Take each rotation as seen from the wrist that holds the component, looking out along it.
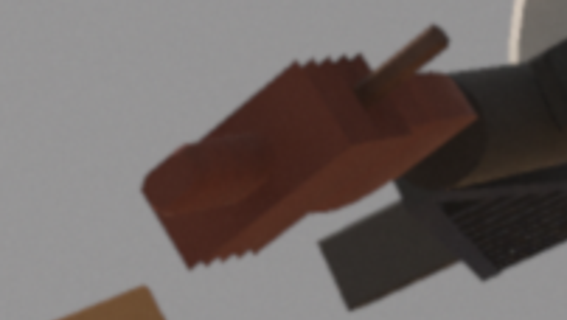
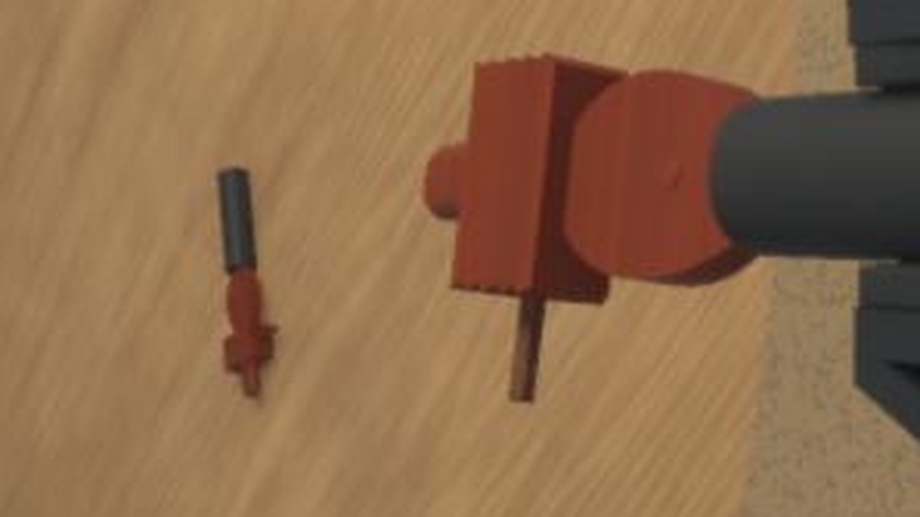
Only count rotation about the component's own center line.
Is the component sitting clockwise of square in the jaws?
Yes
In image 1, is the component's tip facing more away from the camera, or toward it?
Toward
